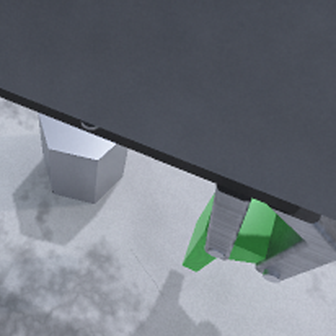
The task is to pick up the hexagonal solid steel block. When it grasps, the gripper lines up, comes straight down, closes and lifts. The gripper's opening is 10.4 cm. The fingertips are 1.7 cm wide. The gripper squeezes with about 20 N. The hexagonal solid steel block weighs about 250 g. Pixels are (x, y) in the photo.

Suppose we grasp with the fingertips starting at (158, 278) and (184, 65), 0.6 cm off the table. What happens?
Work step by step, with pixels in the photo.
Way in: clear.
Between the pads: nothing. They close 1.1 cm to the side of it.
Answer: The fingers miss it, and close on air.
